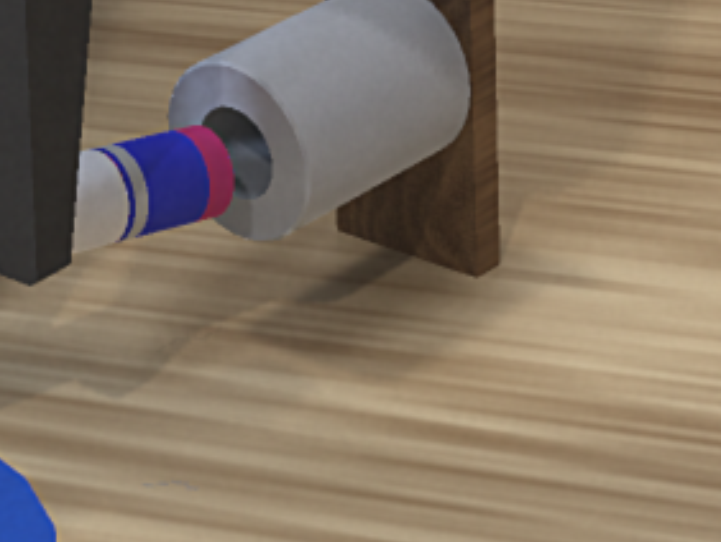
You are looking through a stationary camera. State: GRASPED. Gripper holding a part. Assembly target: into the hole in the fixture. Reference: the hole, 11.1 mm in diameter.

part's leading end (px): (206, 170)
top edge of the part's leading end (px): (191, 128)
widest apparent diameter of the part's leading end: 91 px
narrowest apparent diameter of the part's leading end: 55 px
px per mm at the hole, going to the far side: 5.8
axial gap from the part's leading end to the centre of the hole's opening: 4.9 mm
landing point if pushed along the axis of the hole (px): (235, 155)
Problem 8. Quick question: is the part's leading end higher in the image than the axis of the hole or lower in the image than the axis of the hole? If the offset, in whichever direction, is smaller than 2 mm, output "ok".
ok
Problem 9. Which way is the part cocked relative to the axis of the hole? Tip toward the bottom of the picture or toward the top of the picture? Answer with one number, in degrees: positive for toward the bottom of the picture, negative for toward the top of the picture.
11
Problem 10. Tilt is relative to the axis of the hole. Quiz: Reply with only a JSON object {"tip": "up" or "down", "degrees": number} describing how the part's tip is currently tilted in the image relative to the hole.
{"tip": "down", "degrees": 11}
